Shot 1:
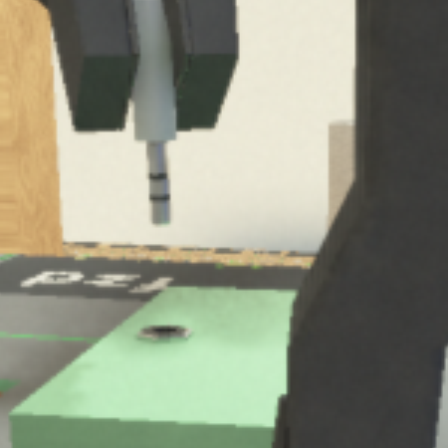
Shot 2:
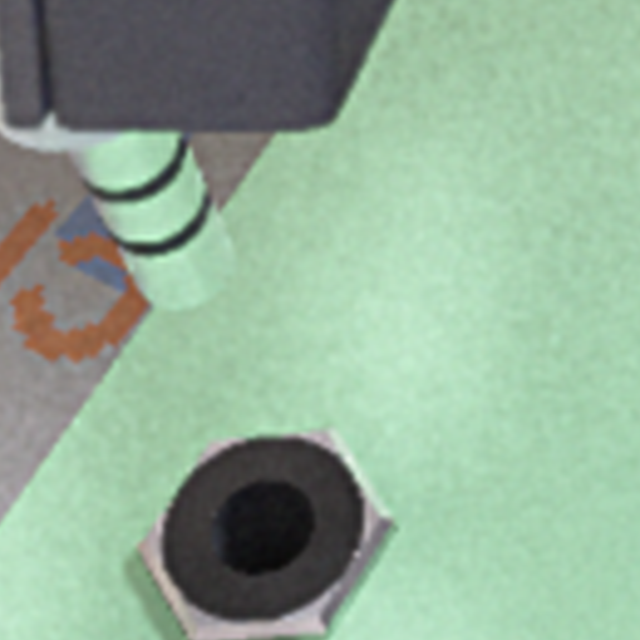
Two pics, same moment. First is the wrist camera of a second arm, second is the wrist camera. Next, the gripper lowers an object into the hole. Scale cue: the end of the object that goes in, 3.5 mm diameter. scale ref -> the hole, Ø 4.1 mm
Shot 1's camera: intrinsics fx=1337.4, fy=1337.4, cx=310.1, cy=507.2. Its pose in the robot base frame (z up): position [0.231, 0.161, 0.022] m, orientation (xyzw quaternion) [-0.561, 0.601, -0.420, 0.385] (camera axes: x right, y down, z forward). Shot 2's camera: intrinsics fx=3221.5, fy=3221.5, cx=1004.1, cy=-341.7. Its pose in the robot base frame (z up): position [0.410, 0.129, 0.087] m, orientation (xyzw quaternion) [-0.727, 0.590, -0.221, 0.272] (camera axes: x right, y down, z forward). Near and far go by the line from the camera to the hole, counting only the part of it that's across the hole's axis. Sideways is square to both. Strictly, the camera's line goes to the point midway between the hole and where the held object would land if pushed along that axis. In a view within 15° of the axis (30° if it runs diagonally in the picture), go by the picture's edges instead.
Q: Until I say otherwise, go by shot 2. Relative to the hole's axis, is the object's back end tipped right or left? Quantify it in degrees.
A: 2.9 degrees left

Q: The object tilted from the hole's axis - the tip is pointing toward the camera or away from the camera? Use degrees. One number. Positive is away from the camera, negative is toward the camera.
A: +0.1

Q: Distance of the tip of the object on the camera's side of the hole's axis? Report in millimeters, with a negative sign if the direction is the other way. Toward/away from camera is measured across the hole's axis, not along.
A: -0.7

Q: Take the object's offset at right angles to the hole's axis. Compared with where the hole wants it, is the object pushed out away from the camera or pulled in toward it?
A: Pushed out
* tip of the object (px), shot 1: (162, 224)
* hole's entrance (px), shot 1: (164, 330)
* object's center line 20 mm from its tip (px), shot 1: (153, 102)
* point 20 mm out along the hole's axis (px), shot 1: (160, 213)
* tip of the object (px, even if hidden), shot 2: (188, 271)
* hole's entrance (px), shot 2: (263, 527)
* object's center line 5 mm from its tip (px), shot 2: (153, 199)
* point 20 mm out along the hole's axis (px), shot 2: (163, 265)
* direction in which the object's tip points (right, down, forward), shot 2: [0.04, 0.64, 0.77]
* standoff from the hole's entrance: 18.0 mm
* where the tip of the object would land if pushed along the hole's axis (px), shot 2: (275, 505)
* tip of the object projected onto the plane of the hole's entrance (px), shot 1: (165, 329)
